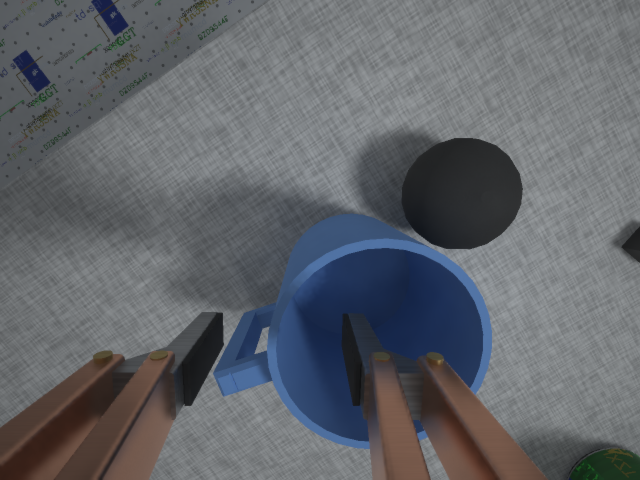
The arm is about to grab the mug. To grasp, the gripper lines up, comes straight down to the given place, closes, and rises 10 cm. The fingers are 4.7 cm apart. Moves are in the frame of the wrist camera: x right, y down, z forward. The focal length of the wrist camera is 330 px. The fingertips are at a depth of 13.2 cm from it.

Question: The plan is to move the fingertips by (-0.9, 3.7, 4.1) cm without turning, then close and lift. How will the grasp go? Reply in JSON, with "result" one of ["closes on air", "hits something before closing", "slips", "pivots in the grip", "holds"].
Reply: {"result": "hits something before closing"}

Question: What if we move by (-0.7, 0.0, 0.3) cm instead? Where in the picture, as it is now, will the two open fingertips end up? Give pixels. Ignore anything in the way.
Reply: (207, 326) and (323, 327)

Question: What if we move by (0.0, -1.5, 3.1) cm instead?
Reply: (243, 281) and (338, 282)

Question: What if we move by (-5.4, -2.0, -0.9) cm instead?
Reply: (71, 282) and (200, 283)

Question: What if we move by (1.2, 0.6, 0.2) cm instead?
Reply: (255, 341) and (372, 342)

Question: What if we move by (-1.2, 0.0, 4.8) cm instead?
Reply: (227, 304) and (314, 305)

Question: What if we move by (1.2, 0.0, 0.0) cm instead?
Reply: (255, 328) and (373, 329)

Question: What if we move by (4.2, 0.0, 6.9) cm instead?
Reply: (326, 298) and (403, 299)

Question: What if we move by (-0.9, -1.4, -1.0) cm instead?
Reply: (190, 298) and (319, 300)
